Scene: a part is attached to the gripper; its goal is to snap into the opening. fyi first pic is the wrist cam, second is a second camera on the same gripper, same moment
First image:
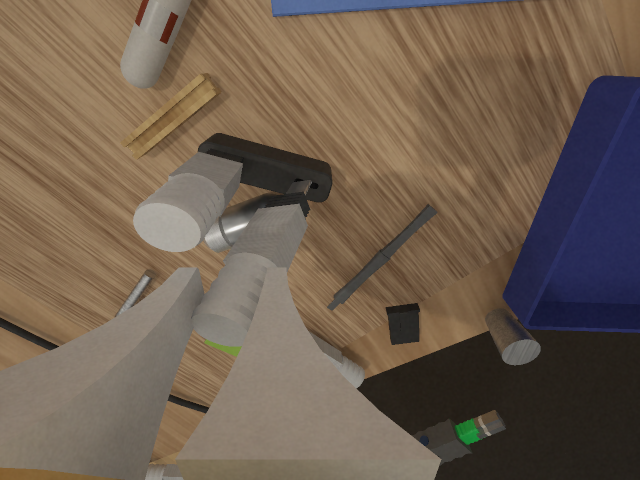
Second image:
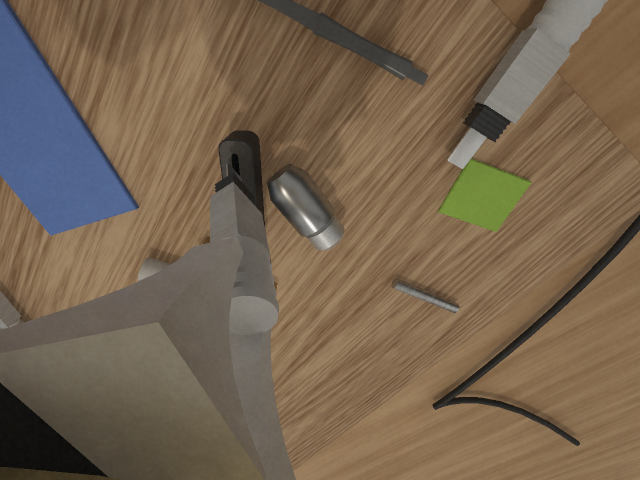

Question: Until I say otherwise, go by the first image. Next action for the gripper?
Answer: Swing the part's tail end 12.3 degrees right and 13.1 degrees towards the camera, pivoting on its leading end. Twist it 31.2 degrees clockwise, as seen from its tail end. Shift the part 2 mm right and 1 mm away from the camera. Then slide it straight in.
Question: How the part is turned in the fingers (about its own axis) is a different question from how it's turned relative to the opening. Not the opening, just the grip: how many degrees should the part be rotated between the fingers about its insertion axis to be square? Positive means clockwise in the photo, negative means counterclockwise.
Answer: 17.1°
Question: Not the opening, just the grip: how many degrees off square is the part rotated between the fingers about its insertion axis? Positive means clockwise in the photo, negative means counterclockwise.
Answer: -17.1°
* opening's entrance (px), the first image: [306, 183]
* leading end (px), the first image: [302, 182]
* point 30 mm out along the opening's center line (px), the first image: [303, 213]
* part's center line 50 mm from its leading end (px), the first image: [257, 262]
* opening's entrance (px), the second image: [235, 166]
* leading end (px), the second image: [233, 171]
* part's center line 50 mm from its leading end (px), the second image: [241, 249]
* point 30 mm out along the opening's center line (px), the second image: [215, 192]
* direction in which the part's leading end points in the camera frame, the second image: [-0.24, -0.64, 0.73]
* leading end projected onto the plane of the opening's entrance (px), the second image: [234, 170]
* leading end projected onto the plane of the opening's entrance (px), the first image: [302, 181]
